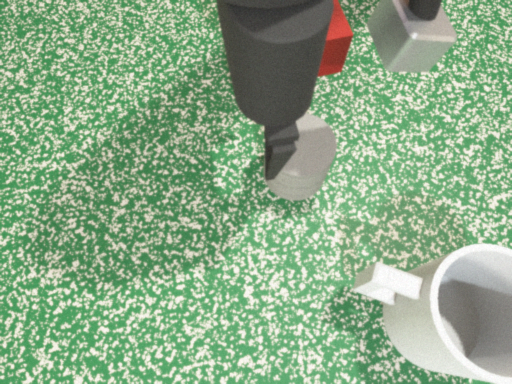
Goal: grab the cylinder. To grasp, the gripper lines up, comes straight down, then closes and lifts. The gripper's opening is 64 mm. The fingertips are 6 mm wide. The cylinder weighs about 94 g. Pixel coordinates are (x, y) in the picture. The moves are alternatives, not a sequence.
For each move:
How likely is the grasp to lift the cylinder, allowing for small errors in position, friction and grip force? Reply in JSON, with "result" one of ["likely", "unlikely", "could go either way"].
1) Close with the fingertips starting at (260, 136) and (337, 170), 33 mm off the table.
{"result": "likely"}
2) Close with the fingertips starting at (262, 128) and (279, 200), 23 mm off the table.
{"result": "unlikely"}
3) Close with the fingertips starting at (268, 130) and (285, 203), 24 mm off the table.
{"result": "could go either way"}
